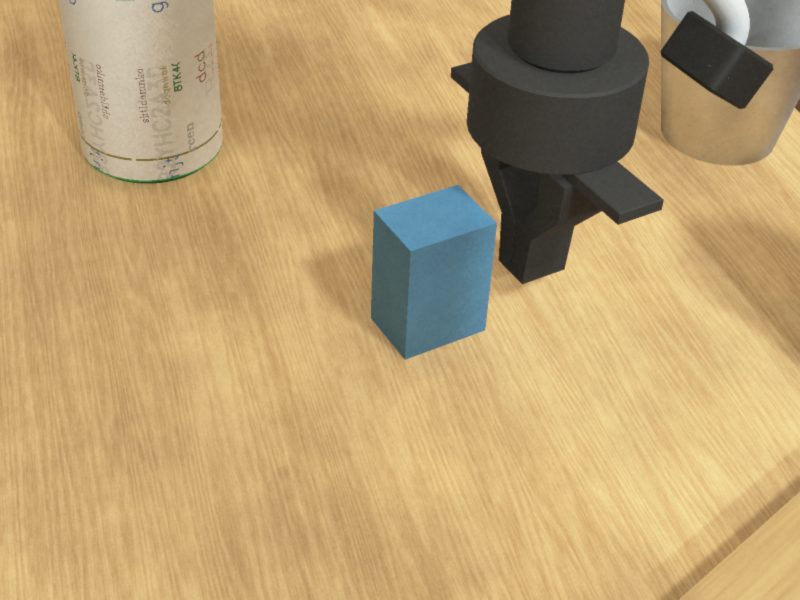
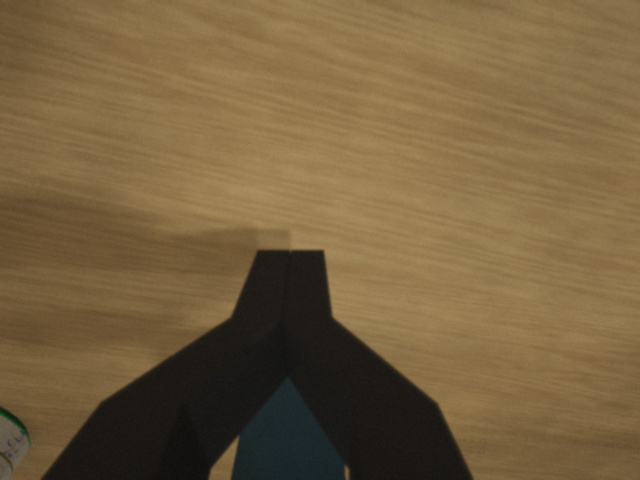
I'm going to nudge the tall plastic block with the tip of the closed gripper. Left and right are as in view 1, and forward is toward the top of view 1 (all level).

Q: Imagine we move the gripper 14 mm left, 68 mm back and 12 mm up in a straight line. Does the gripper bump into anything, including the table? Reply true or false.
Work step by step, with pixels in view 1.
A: Path of the gripper's tip: (531, 264) to (515, 344)
Height above the table: 14 mm to 26 mm
After 33 mm, a finger hits the tall plastic block at (494, 220).
Answer: true
